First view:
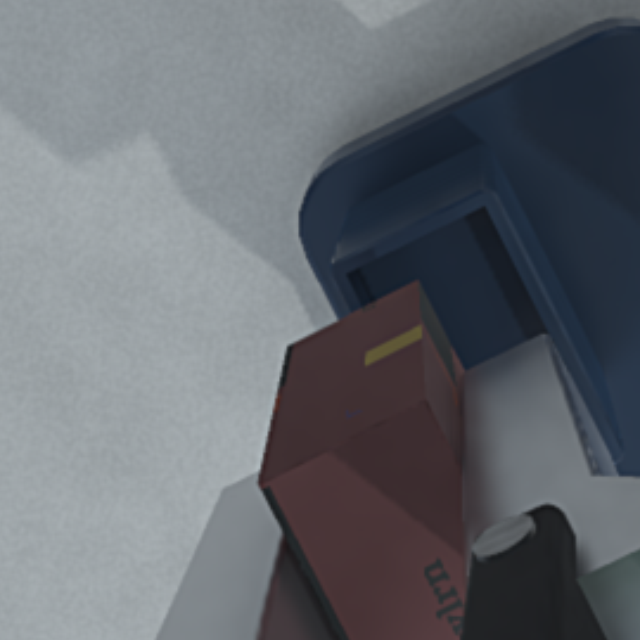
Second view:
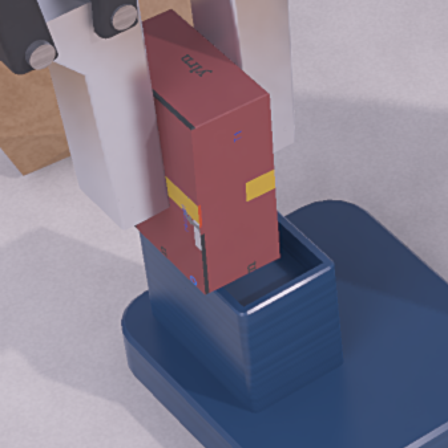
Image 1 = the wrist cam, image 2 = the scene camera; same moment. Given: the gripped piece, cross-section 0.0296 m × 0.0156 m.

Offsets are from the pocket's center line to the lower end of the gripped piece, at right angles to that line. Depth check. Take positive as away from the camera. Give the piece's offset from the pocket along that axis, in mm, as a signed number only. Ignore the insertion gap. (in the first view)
+5.2

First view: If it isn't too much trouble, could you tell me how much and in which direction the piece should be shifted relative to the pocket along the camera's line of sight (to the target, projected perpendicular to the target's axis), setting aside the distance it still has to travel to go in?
5.2 mm toward the camera

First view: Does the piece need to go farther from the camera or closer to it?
Closer to the camera, by 5.2 mm.

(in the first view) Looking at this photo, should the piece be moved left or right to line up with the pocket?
It should be moved right.

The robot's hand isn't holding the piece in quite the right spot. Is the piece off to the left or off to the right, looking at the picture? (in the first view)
It's off to the left.

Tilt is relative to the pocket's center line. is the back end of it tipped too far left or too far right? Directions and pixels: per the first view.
right

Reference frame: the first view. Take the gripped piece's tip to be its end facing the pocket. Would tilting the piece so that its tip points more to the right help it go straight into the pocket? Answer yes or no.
yes
